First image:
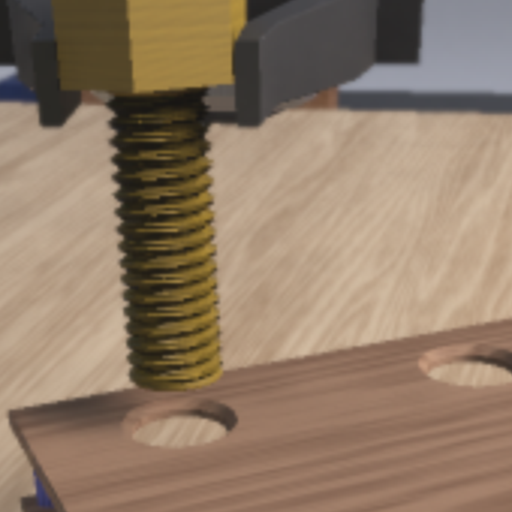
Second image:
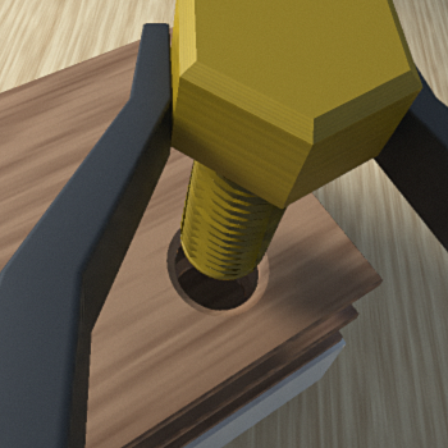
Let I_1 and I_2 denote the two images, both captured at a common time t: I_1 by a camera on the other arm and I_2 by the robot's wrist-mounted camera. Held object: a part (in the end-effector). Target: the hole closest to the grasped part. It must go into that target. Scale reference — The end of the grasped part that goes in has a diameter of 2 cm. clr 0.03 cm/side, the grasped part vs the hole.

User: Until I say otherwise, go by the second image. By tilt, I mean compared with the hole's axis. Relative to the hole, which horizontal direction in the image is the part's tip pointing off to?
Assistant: Left

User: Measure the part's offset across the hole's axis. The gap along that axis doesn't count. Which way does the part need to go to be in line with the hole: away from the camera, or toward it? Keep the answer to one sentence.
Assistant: It needs to go toward the camera.

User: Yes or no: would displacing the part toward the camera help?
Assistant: Yes

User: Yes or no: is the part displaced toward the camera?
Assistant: No

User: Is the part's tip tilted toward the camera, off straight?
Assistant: No.

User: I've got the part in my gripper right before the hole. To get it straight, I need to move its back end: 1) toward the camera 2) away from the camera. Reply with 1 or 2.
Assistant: 2

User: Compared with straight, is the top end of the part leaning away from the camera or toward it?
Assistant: Toward
